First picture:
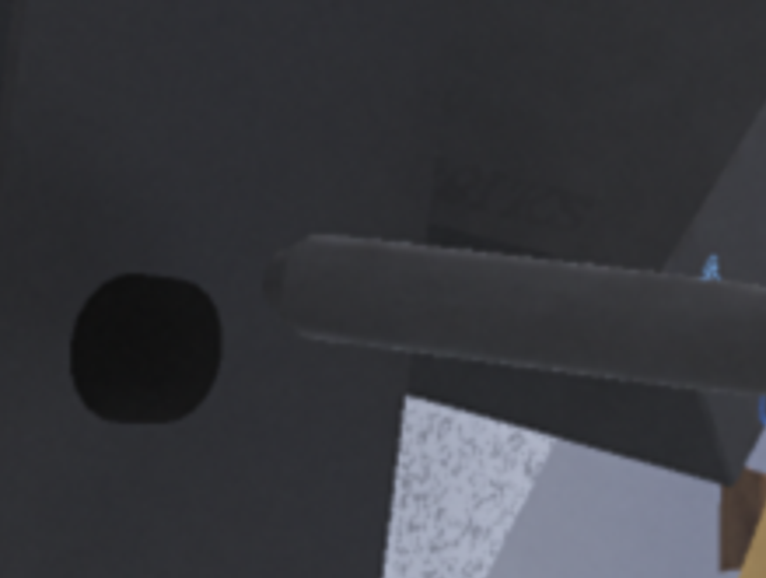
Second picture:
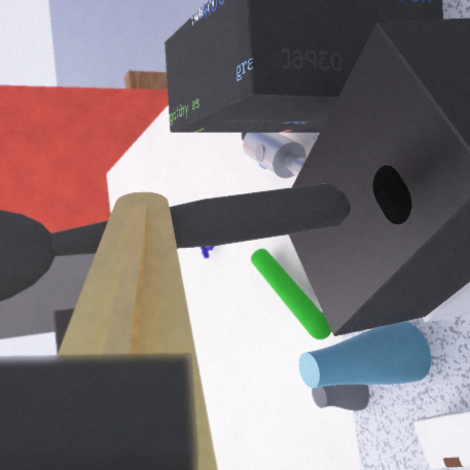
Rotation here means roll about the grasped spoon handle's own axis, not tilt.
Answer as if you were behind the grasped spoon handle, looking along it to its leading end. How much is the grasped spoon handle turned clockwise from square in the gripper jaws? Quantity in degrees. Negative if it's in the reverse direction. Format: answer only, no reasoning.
28.4
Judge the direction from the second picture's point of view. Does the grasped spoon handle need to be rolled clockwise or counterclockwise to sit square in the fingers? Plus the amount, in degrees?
Counterclockwise, 28.4°
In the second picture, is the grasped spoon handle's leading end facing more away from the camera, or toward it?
Away
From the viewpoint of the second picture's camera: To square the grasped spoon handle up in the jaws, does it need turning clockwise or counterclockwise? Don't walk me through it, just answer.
Counterclockwise
